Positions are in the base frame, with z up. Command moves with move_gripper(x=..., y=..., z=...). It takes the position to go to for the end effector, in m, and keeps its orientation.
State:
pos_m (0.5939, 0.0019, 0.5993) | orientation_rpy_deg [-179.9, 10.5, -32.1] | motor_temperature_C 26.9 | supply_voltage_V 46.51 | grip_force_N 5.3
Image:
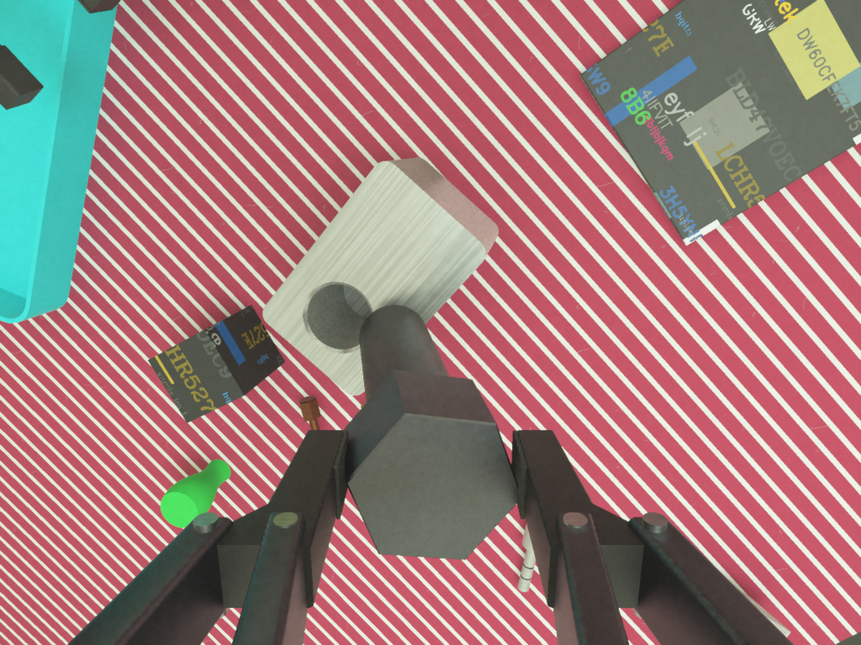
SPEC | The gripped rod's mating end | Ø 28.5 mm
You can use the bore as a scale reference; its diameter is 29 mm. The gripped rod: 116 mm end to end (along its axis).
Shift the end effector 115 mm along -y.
move_gripper(x=0.5939, y=-0.1131, z=0.5993)
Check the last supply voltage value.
46.51 V
